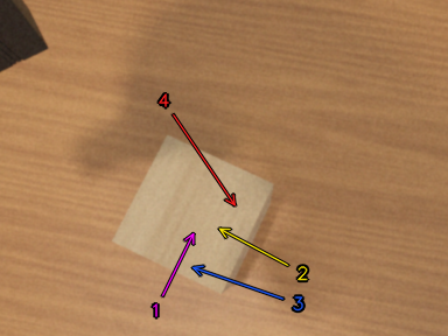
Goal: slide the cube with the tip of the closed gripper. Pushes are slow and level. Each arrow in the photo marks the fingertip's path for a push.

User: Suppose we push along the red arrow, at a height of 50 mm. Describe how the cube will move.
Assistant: It slides, and turns clockwise by about 25° (seen from above).
